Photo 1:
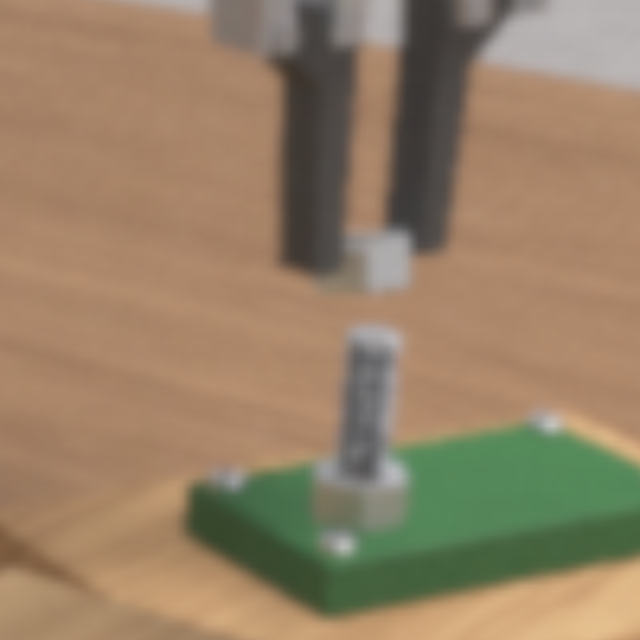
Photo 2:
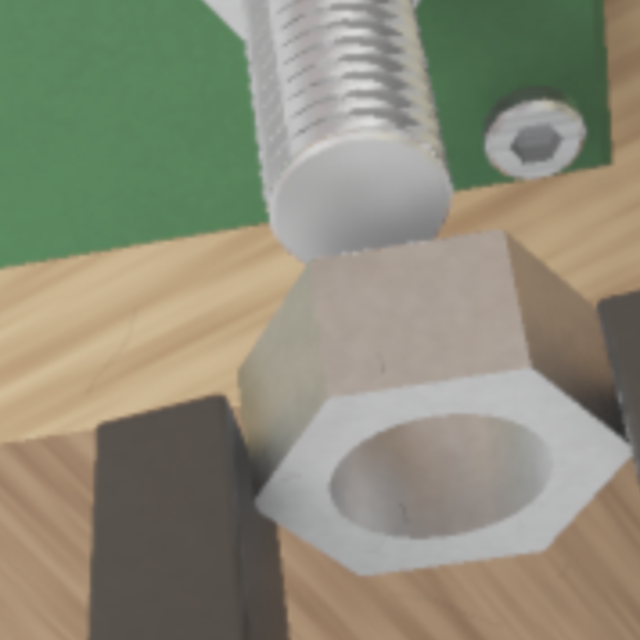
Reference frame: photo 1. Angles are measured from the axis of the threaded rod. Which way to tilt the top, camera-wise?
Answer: Toward the camera.
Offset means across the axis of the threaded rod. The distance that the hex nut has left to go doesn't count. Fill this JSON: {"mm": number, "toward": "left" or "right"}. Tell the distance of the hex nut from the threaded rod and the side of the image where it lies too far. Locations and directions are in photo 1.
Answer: {"mm": 2.6, "toward": "left"}
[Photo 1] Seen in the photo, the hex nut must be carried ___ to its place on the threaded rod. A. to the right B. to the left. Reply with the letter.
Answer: A
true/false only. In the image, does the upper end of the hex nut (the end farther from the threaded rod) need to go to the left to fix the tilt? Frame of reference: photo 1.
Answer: false
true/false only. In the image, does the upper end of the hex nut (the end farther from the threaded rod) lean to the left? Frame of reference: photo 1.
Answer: true
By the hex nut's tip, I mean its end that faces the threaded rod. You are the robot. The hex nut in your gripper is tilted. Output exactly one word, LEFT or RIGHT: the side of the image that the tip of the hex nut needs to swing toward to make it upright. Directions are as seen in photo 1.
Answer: LEFT
